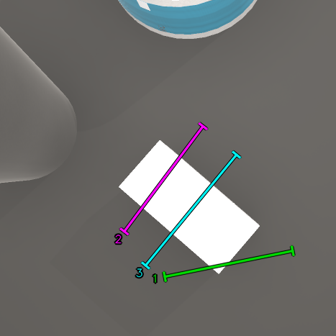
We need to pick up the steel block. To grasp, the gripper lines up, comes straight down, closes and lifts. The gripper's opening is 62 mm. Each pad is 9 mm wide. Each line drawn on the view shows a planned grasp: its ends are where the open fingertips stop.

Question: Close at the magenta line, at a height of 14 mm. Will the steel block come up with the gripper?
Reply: Yes
